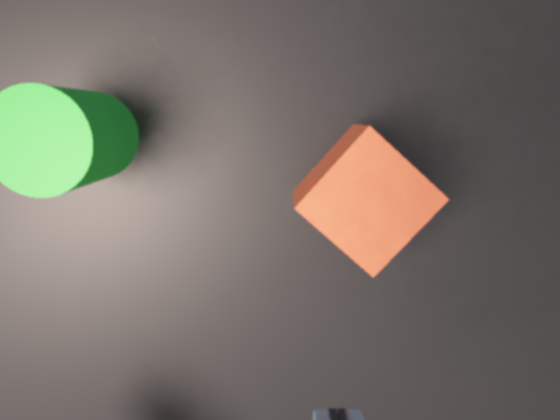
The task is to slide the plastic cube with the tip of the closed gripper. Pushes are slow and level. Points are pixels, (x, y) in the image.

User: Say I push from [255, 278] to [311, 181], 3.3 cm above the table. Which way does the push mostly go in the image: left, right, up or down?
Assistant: up

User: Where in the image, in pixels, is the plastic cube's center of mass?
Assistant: [362, 195]

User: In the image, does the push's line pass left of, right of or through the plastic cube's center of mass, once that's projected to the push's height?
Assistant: Left of it

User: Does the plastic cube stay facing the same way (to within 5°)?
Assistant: No.
